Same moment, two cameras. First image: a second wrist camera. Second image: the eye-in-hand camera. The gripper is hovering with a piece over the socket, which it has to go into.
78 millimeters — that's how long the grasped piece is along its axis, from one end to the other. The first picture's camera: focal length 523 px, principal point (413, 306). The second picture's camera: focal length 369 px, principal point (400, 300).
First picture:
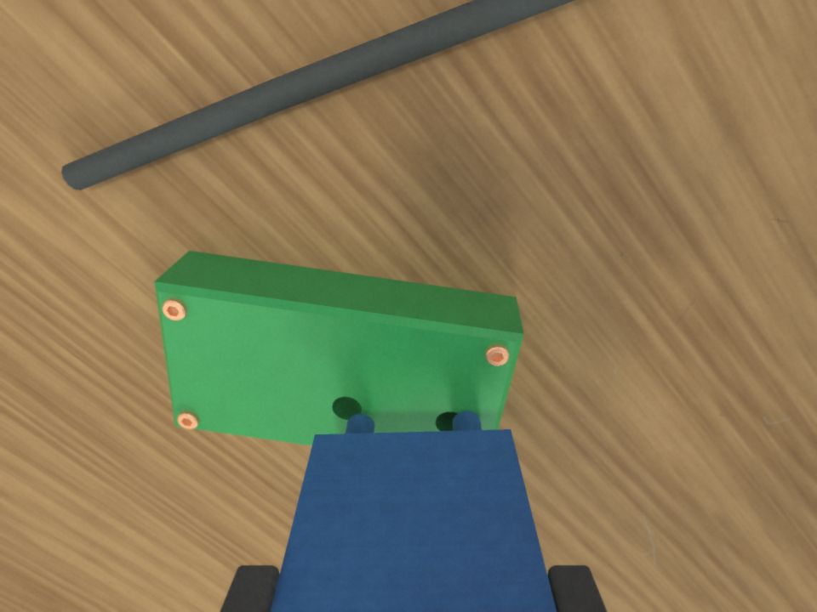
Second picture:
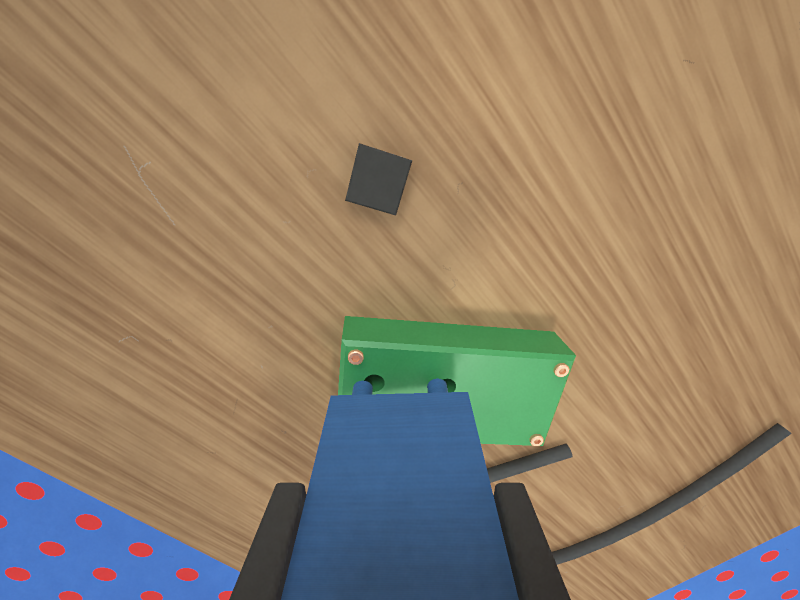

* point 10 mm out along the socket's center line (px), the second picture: (413, 402)
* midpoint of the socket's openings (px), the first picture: (398, 415)
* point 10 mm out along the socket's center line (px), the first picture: (394, 443)
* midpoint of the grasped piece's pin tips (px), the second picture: (399, 386)
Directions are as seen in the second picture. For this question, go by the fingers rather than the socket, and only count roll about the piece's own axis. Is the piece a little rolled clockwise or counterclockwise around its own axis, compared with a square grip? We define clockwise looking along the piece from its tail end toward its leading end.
counterclockwise
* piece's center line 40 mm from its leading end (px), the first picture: (413, 556)
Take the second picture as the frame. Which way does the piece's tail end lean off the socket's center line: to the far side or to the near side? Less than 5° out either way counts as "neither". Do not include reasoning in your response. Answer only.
neither
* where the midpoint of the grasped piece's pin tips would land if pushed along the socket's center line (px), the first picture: (413, 418)
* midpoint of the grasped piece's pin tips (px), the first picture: (413, 422)
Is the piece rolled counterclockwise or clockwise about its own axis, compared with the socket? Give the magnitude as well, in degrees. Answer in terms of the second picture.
counterclockwise, 9°
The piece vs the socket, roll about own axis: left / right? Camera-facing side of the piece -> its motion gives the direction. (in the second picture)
left
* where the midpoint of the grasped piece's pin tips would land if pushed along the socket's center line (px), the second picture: (399, 384)
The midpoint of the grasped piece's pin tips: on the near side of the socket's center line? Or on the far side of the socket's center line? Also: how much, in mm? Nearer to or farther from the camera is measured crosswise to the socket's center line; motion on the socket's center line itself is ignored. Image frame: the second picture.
near side, 1 mm
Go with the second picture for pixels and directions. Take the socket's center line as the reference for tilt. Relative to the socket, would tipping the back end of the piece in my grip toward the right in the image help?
Yes
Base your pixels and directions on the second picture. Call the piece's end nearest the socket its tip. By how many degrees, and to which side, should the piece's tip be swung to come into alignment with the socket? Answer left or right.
4 degrees, left
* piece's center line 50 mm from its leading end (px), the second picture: (399, 517)
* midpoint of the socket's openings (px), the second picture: (410, 385)
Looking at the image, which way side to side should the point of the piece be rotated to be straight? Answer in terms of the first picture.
Right
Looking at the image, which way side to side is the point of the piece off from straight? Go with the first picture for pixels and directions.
Left
